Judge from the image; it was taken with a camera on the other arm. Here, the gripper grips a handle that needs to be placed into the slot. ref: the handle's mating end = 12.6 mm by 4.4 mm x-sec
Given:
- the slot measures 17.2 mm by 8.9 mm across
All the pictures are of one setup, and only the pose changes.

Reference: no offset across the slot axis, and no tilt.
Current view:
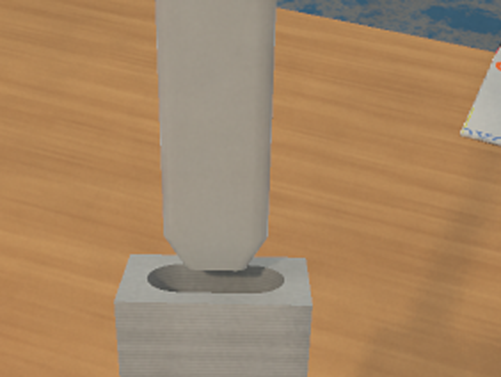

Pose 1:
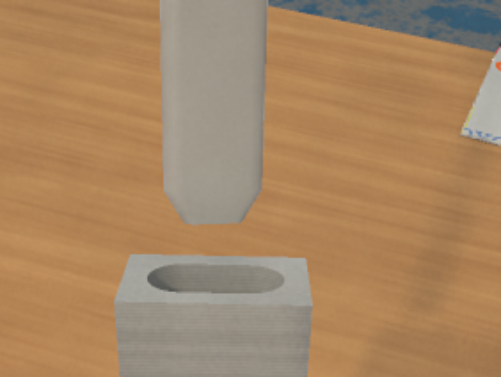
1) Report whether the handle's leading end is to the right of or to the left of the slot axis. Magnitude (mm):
0 mm
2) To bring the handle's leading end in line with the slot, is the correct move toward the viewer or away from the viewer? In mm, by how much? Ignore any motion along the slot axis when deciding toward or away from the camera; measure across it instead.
6 mm toward
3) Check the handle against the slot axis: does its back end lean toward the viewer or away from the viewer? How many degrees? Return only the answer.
8.9 degrees away

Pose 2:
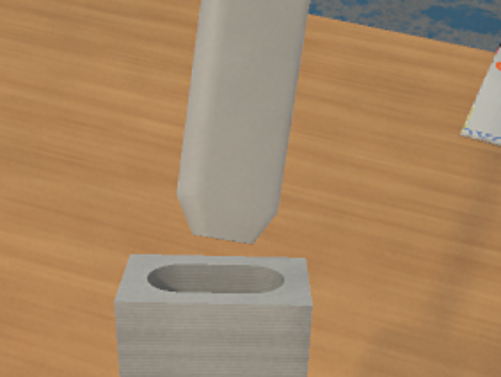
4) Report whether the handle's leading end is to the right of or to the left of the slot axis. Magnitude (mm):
1 mm right
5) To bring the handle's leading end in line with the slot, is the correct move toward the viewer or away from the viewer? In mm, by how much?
5 mm away
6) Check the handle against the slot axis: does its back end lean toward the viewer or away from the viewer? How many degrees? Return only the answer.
21.4 degrees away

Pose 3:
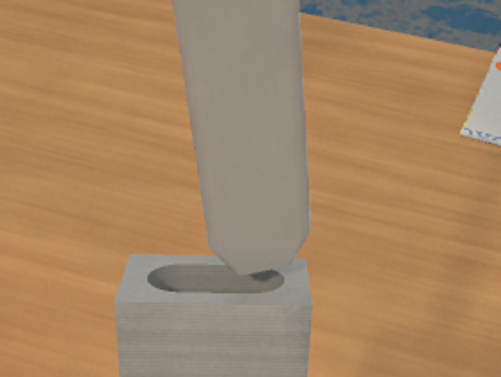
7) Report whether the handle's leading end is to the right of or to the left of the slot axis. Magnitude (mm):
6 mm right
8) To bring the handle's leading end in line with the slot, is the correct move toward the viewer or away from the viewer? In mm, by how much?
0 mm
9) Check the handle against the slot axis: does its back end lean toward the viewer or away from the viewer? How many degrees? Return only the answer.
8.0 degrees toward

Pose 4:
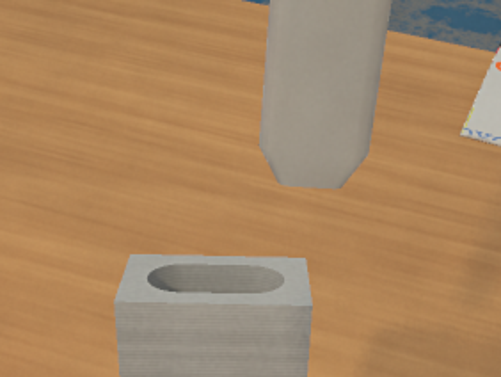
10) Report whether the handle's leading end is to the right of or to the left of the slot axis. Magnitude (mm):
11 mm right
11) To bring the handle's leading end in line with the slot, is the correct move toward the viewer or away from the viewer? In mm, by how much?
0 mm
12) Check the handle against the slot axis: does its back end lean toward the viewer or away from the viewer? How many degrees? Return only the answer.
0.3 degrees toward

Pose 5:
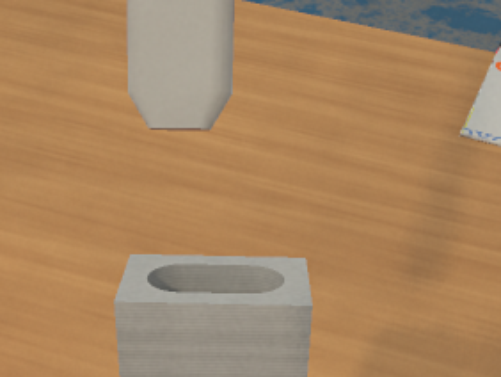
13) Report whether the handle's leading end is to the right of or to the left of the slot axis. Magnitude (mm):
4 mm left
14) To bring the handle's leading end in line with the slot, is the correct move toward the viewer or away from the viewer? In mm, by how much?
6 mm toward
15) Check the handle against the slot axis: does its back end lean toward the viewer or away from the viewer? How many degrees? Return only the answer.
18.2 degrees away

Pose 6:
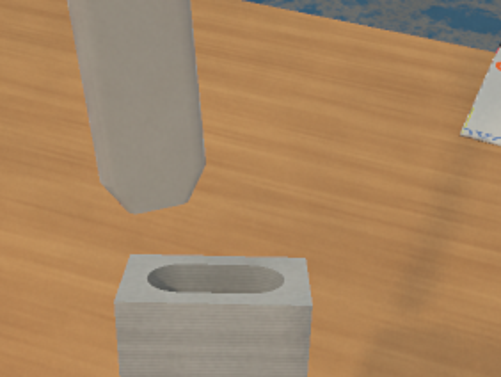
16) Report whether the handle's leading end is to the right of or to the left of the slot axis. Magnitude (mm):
7 mm left
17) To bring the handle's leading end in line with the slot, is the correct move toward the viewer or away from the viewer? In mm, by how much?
1 mm toward
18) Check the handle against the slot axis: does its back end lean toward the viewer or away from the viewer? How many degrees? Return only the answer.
5.0 degrees toward

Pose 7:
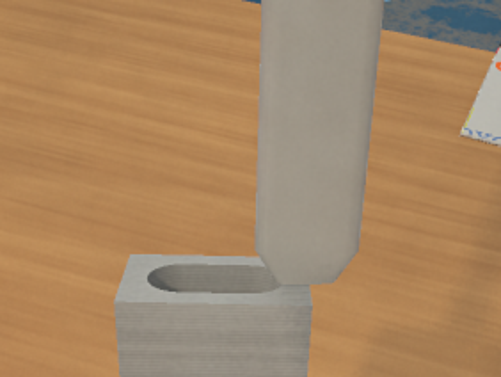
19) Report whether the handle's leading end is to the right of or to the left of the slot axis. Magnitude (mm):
11 mm right
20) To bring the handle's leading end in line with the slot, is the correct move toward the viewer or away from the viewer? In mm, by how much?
1 mm away
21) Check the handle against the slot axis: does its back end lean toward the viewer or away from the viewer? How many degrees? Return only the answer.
0.1 degrees away
